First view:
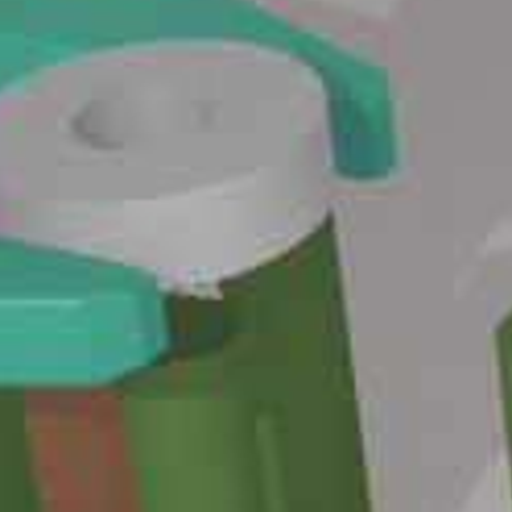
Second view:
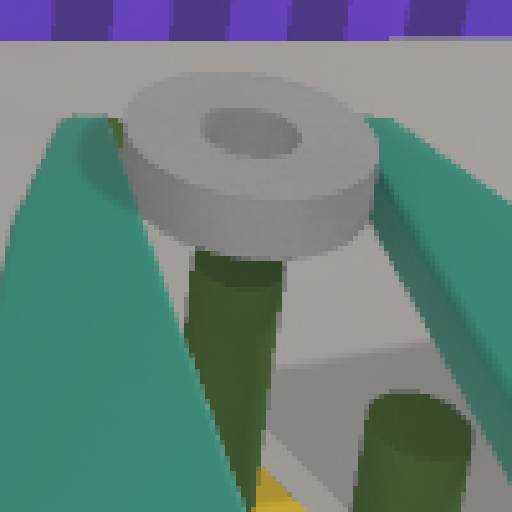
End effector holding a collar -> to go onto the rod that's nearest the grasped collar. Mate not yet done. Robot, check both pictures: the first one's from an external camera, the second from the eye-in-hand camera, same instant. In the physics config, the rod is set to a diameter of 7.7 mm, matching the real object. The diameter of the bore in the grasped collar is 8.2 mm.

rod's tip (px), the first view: (174,329)
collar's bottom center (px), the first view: (157,210)
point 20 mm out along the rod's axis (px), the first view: (125,7)
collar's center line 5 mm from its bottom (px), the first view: (145,130)
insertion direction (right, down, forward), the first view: [0.09, 0.91, 0.40]
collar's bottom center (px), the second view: (242,191)
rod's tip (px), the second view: (238,262)
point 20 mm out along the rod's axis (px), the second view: (263,55)
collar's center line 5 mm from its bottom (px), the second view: (248,140)
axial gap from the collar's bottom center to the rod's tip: 7 mm
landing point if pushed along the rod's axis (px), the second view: (233,264)
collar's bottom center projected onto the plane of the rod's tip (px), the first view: (174,324)
